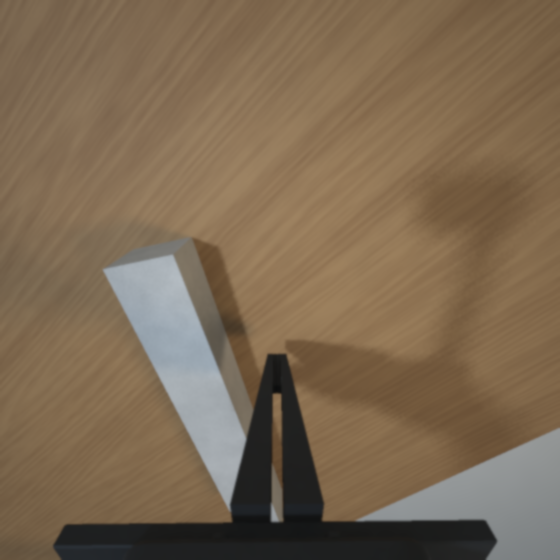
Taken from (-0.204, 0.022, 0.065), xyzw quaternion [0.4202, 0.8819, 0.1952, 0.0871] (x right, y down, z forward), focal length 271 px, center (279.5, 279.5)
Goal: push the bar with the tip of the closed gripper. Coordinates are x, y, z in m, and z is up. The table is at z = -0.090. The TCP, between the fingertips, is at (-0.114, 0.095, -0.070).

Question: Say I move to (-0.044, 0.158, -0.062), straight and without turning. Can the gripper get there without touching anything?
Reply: Yes.
